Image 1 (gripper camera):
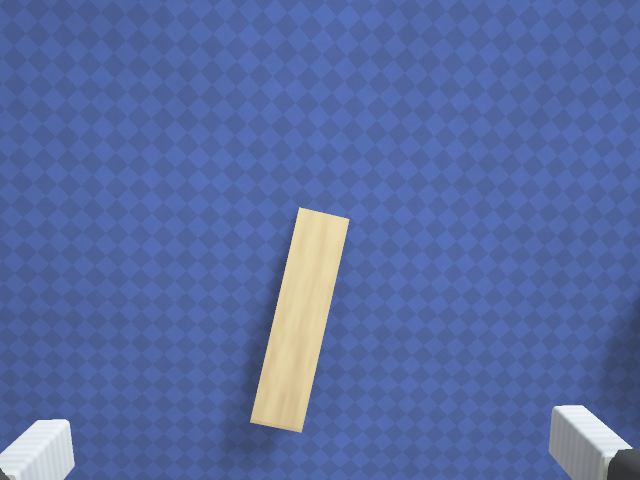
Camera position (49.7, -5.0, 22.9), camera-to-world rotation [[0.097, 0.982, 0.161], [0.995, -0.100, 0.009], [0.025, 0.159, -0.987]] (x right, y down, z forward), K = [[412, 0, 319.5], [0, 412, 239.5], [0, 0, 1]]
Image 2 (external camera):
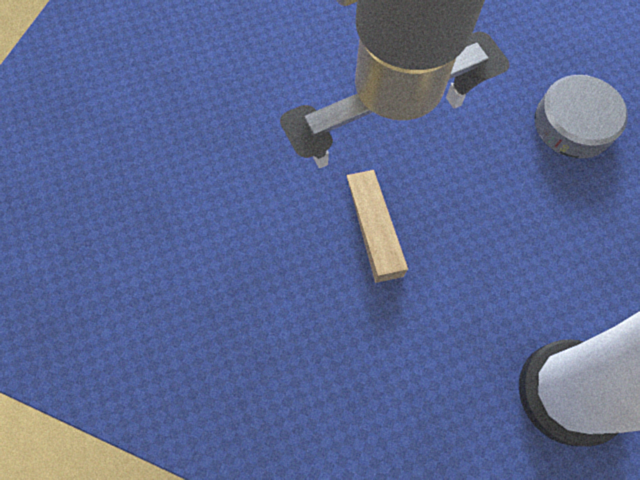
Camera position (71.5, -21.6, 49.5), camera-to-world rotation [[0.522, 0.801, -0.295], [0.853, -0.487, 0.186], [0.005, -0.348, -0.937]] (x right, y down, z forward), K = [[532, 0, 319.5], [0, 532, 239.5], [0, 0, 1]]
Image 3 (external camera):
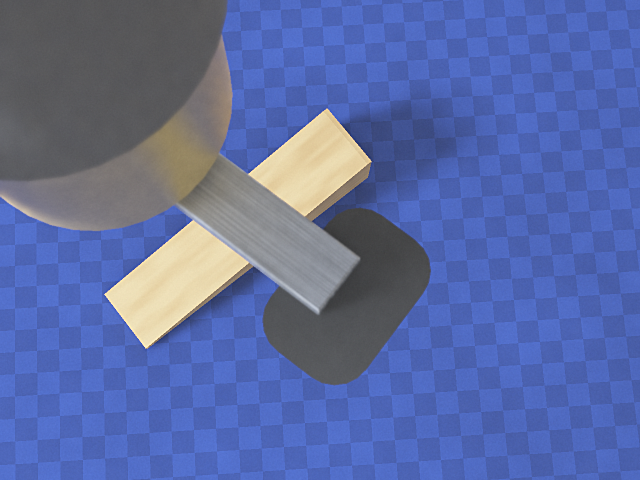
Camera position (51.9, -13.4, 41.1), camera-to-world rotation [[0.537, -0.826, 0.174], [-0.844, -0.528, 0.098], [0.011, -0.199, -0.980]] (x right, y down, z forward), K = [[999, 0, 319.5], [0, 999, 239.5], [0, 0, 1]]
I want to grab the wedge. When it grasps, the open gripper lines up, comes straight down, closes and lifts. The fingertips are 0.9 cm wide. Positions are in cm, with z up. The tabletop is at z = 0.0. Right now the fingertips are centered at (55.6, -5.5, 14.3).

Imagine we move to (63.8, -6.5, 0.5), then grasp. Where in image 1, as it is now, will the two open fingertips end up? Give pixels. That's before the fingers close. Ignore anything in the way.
(216, 417) and (400, 412)

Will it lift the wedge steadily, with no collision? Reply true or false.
false
